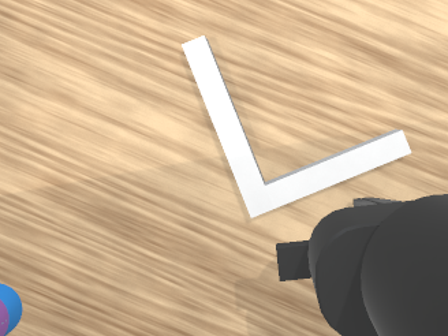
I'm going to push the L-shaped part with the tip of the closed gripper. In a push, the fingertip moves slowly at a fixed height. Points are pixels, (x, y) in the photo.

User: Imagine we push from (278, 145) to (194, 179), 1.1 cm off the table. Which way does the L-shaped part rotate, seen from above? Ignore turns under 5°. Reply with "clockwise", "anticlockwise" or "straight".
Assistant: straight

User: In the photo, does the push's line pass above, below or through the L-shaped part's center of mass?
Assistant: Through it

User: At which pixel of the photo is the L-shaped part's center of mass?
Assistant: (276, 144)

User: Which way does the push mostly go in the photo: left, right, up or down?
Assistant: left
